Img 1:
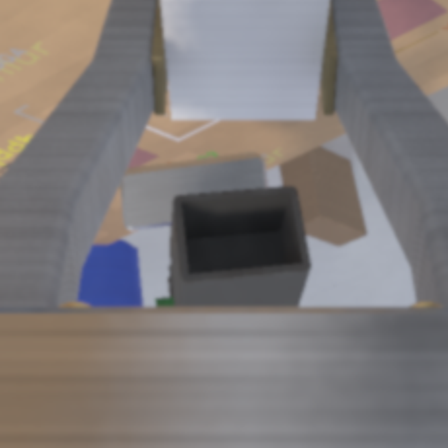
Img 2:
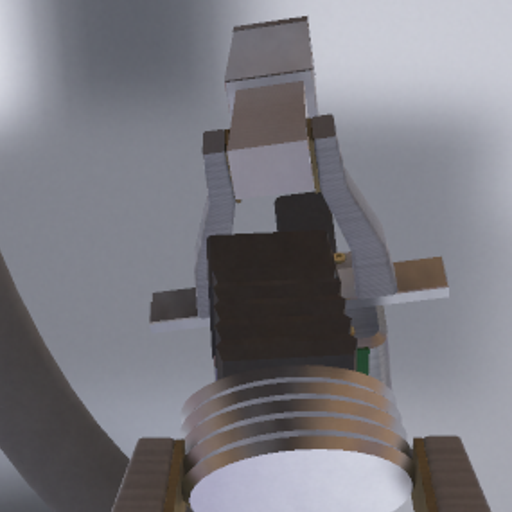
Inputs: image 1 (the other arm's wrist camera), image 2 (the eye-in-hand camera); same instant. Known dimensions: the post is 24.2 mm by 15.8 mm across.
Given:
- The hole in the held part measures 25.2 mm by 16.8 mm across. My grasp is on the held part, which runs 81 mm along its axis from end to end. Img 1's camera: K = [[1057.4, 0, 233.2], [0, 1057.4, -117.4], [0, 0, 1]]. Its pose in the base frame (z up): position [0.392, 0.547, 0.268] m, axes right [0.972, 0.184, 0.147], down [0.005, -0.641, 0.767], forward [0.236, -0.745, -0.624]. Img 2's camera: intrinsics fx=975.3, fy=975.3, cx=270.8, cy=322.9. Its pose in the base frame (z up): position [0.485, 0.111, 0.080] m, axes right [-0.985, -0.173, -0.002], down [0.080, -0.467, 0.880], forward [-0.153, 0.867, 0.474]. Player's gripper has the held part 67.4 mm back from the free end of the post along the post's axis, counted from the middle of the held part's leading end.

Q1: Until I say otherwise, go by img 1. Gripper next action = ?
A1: Swing the held part's back end 5° right and 3° away from the camera, pivoting on its leading end. Turn it 7° counterclockwise, as seen from its back end. Then slide it straight on.
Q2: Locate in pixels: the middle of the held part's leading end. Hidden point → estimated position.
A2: [241, 232]
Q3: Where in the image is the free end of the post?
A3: [243, 78]
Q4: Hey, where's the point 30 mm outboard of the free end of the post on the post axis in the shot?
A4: [242, 156]
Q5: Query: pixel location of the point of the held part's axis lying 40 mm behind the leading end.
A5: [227, 303]
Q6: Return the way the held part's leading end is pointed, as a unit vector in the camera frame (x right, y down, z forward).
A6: [0.08, -0.68, -0.73]
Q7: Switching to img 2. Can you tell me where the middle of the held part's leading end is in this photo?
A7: [267, 269]
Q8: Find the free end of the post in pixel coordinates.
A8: [270, 170]
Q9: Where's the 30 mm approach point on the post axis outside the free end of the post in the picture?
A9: [269, 209]
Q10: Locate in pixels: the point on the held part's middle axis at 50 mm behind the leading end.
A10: [285, 390]
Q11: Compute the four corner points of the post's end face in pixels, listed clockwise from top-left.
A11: [226, 151], [307, 140], [313, 189], [235, 199]
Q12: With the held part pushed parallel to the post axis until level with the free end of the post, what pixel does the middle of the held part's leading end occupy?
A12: [270, 170]
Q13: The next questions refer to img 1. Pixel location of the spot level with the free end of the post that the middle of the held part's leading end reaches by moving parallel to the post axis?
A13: [243, 78]
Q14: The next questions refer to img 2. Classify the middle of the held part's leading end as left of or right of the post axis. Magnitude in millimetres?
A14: 0.0 mm
